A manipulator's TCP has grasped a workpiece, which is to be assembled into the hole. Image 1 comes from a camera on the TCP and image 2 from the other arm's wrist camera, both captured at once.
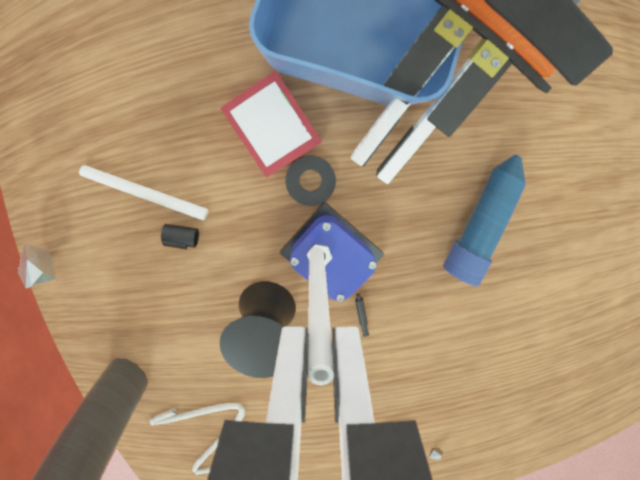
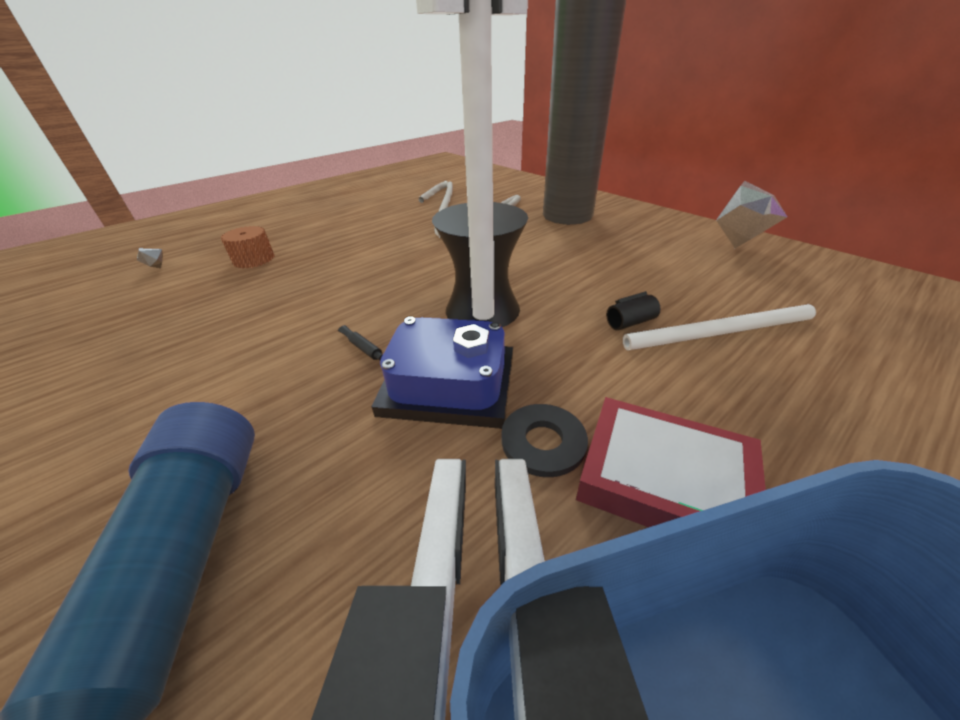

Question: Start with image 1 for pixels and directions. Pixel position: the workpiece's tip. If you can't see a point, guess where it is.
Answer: [316, 253]

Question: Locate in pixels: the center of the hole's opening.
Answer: [319, 256]

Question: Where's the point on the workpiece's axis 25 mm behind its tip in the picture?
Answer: [317, 267]

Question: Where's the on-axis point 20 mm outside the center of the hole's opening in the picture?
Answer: [319, 267]

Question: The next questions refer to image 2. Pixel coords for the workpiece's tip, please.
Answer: [483, 313]

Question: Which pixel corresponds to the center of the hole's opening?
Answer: [471, 335]

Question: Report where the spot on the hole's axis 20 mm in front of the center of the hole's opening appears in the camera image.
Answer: [469, 299]

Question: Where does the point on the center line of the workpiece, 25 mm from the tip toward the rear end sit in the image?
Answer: [481, 261]

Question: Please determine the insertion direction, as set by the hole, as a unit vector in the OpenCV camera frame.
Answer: [0.03, 0.77, 0.64]

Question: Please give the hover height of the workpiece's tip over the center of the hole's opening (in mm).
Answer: 15.8 mm

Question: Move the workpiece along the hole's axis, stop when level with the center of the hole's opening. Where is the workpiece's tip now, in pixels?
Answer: [484, 342]

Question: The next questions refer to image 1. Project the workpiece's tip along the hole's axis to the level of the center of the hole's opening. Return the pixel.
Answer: [316, 245]

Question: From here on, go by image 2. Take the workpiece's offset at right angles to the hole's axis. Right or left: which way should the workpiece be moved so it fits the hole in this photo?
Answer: left

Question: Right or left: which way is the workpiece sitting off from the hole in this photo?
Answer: right

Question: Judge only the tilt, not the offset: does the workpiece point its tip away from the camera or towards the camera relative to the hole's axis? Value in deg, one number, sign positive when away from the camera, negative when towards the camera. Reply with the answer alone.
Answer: 0.2

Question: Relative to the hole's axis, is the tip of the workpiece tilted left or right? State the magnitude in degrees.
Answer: right, 0.1°

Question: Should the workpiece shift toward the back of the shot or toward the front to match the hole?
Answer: Toward the back

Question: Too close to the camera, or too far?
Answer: Too close.
